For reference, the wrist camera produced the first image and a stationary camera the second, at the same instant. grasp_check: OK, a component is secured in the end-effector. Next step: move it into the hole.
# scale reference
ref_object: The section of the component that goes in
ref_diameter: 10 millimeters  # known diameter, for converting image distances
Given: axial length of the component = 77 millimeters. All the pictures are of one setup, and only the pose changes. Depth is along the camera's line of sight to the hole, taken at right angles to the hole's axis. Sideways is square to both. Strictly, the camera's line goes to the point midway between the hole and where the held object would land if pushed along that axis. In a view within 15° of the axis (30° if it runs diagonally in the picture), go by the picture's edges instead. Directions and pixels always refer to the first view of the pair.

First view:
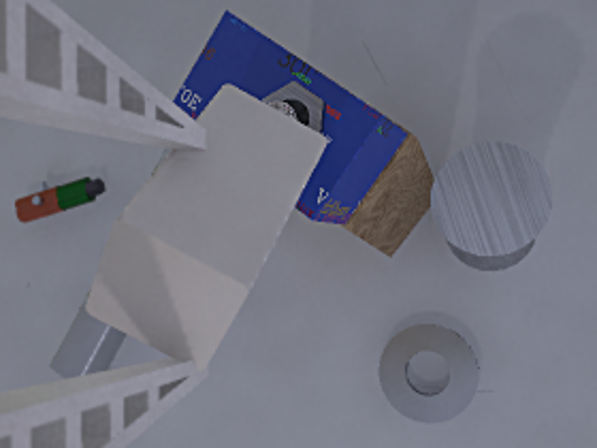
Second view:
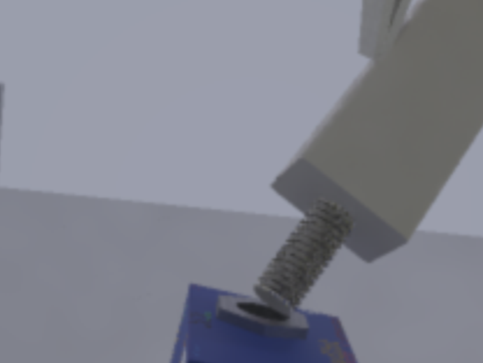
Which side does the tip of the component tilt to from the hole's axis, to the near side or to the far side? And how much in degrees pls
Far side, 22°
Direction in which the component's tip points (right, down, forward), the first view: [0.25, -0.57, 0.78]

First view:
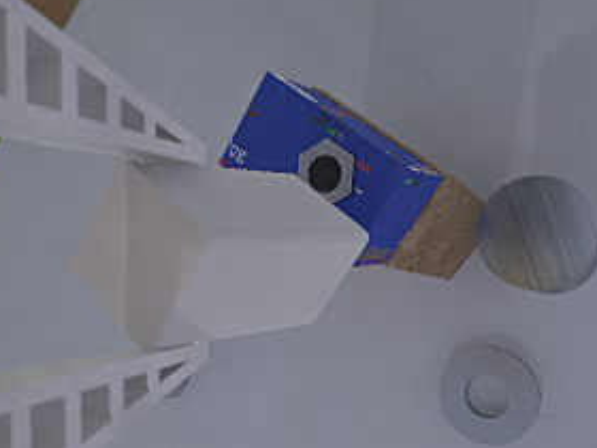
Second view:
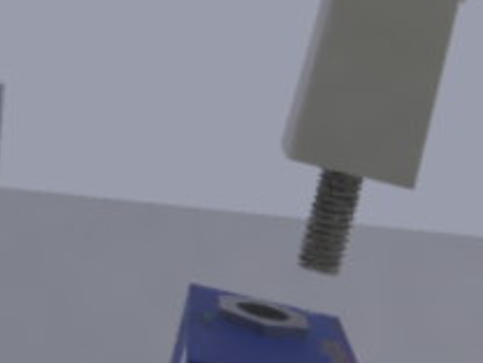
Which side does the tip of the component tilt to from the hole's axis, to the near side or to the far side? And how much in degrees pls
0°
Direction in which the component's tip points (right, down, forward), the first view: [0.53, -0.03, 0.85]

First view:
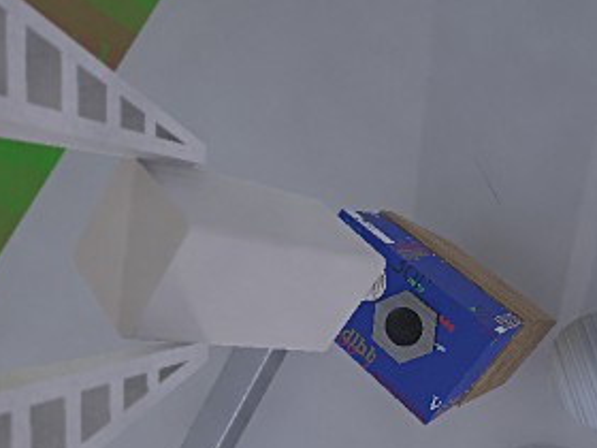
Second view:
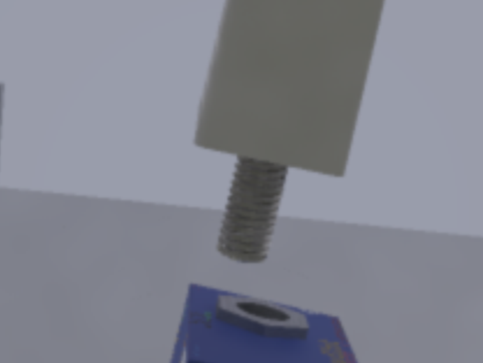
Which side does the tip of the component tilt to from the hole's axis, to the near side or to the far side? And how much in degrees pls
Near side, 6°
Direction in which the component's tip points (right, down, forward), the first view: [0.64, 0.12, 0.76]

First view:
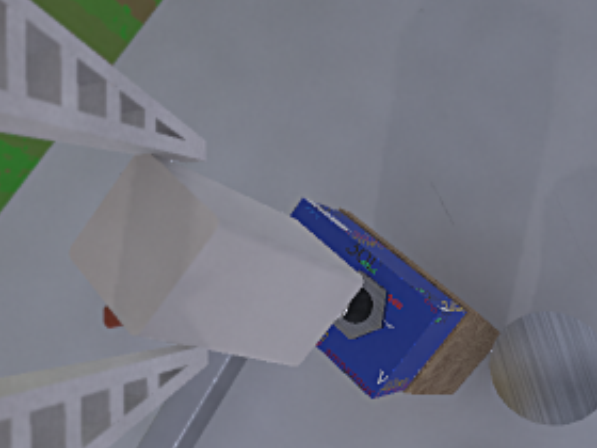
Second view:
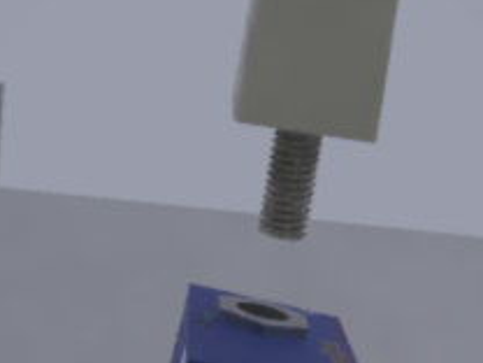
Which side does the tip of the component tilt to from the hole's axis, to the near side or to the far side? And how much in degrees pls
0°
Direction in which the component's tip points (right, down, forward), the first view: [0.49, 0.20, 0.85]
